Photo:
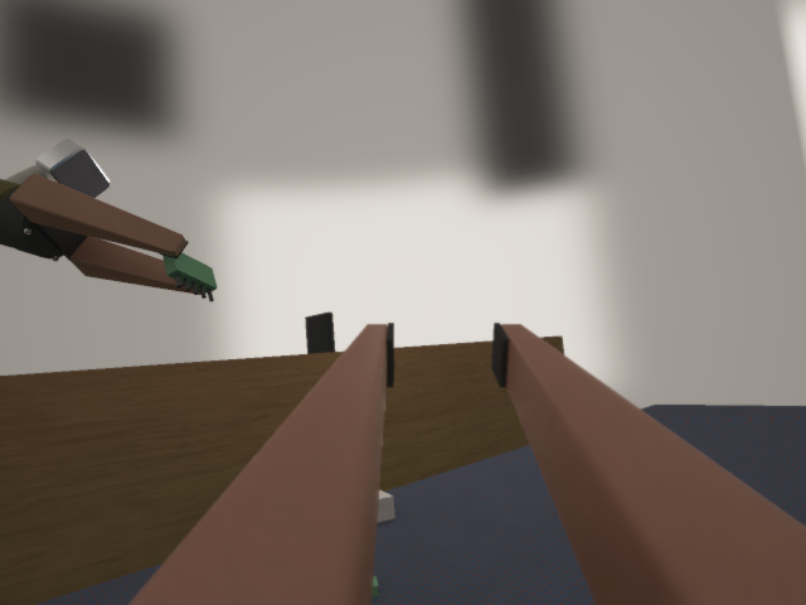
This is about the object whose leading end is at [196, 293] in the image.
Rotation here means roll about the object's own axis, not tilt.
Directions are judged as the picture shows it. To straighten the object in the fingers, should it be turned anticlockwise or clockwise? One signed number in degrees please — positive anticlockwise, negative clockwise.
-23

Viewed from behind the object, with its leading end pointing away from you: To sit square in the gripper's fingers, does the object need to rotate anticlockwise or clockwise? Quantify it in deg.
Anticlockwise, 23 degrees

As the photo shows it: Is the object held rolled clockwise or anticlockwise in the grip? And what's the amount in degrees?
Anticlockwise, 23 degrees
